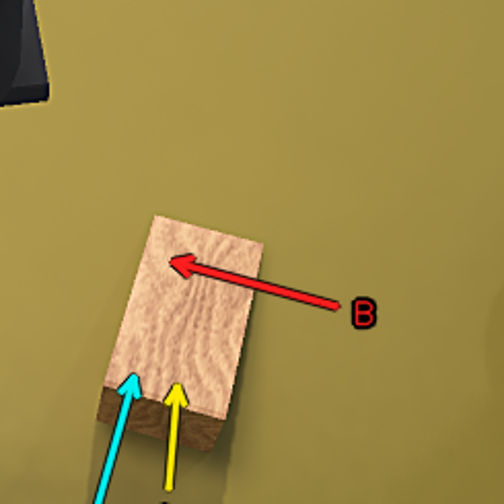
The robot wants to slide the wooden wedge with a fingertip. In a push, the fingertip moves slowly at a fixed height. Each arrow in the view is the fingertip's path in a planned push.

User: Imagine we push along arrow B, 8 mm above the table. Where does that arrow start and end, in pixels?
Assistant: From [336, 306] to [173, 262]

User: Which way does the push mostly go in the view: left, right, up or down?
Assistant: left

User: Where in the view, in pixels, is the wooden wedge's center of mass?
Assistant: [177, 347]

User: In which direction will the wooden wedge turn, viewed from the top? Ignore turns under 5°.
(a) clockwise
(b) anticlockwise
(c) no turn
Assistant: b
